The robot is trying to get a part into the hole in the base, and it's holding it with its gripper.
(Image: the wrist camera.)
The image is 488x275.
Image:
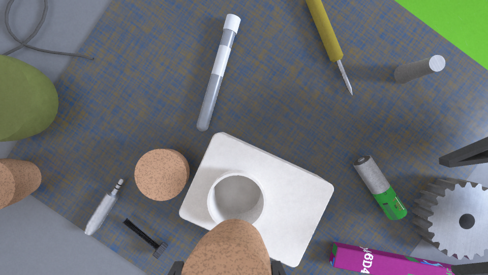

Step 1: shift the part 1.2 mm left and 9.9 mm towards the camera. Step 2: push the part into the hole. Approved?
No. Tilt the part's back end 6 degrees right and 7 degrees towards the camera, pivoting on its leading end. Then make that move, and guide it straight in.
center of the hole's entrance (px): (236, 202)
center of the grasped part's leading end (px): (236, 244)
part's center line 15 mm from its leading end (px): (230, 265)
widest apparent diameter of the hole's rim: 54 px
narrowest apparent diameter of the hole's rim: 53 px
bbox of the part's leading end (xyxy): [209, 218, 263, 268]
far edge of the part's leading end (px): (234, 268)
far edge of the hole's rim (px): (234, 228)
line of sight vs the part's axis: 34 degrees
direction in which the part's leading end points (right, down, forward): [0.11, -0.15, 0.98]
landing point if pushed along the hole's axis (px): (237, 217)
